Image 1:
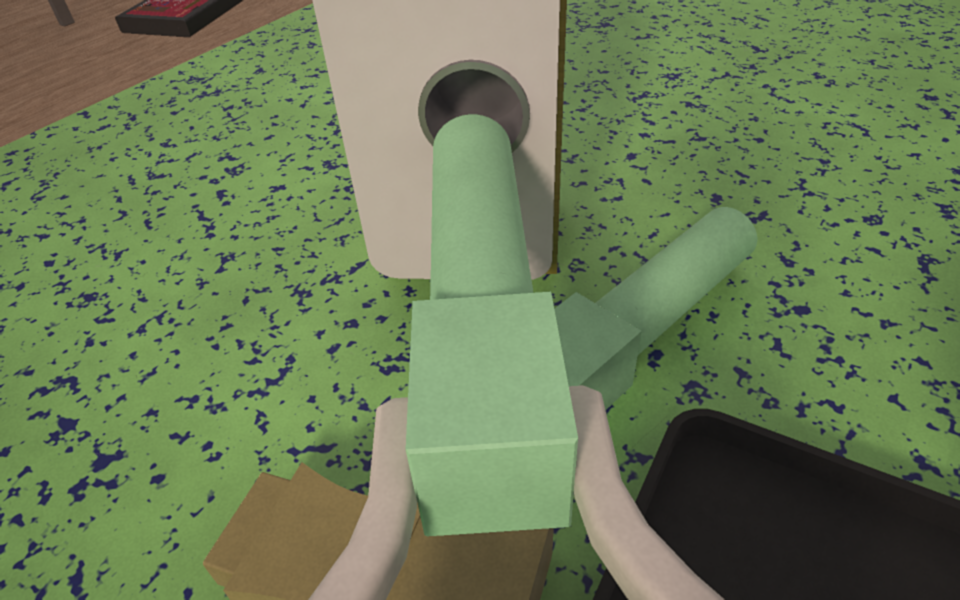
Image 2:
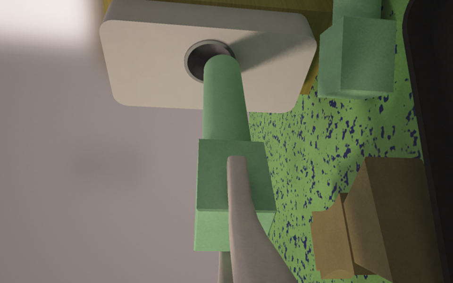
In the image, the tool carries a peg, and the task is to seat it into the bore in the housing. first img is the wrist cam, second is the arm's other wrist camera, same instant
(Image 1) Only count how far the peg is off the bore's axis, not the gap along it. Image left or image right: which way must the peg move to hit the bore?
Image left
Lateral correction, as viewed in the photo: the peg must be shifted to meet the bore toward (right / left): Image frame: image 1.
Left
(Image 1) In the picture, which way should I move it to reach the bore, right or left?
left
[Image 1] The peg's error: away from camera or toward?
Away from the camera.
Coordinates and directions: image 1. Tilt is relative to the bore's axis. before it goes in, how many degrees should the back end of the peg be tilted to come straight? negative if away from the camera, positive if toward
-3°
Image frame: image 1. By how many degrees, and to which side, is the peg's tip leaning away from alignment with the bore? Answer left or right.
7 degrees, left
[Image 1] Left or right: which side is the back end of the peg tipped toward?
Right
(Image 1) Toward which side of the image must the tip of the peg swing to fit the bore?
Right
